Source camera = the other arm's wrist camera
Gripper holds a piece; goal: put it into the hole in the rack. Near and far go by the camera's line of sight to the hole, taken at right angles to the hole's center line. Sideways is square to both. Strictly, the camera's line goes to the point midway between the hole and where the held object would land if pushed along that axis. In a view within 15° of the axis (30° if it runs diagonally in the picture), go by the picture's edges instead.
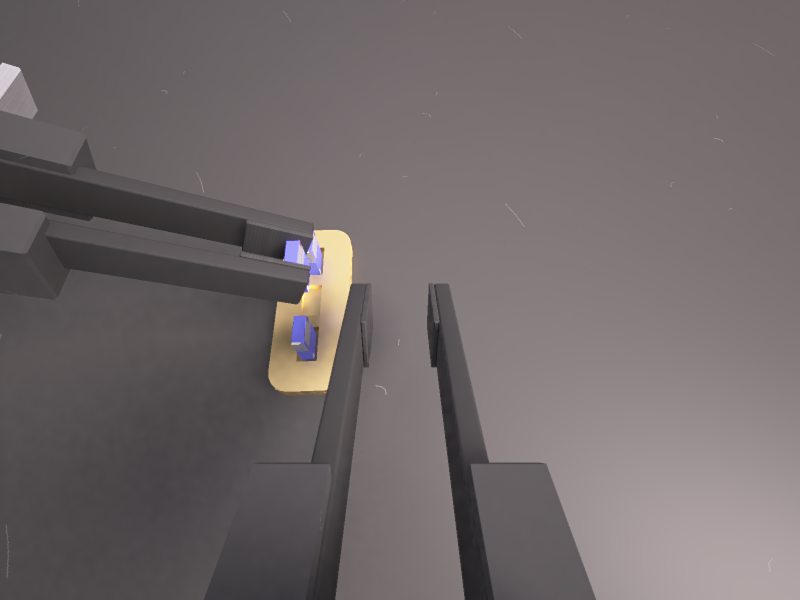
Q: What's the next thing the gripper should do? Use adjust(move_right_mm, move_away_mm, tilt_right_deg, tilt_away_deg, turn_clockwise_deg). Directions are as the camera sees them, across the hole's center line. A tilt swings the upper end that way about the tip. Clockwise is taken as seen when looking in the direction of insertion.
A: adjust(-0.8, -0.3, 0, 0, 0)
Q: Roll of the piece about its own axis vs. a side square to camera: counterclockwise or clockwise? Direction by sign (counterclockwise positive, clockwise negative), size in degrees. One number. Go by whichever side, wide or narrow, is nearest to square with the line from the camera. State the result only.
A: -25.7
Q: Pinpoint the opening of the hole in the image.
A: [311, 300]
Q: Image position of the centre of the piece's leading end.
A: [303, 280]
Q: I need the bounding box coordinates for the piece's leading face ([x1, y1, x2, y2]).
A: [296, 267, 310, 293]
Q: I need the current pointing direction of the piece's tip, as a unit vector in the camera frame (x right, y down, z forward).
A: [0.01, 0.46, 0.89]
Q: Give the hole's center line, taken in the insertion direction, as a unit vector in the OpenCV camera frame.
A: [0.01, 0.46, 0.89]
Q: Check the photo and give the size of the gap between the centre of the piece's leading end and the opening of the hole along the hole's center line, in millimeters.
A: 21 mm
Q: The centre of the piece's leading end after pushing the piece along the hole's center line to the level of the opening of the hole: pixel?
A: [312, 298]
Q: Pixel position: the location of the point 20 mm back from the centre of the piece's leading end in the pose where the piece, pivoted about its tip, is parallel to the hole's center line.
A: [293, 257]
